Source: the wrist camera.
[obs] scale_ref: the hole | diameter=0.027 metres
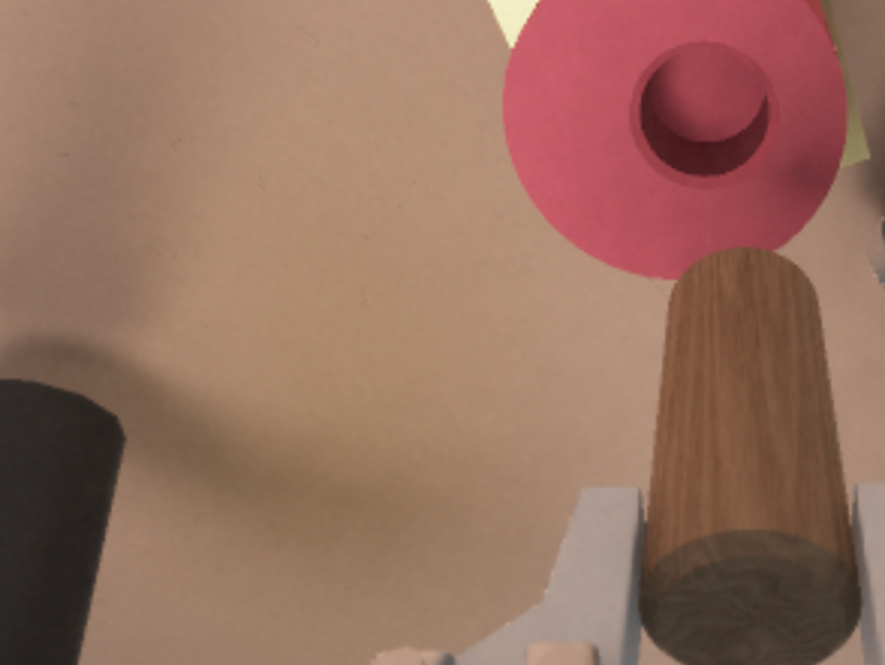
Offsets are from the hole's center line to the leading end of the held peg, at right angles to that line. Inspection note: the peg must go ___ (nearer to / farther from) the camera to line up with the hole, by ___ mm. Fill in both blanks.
Nearer to, 11.5 mm
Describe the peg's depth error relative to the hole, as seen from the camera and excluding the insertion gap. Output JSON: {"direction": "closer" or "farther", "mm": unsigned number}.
{"direction": "farther", "mm": 11.5}
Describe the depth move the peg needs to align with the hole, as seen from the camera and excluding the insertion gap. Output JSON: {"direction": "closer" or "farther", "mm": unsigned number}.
{"direction": "closer", "mm": 11.5}
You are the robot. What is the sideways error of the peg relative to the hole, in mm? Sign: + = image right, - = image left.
+7.6 mm
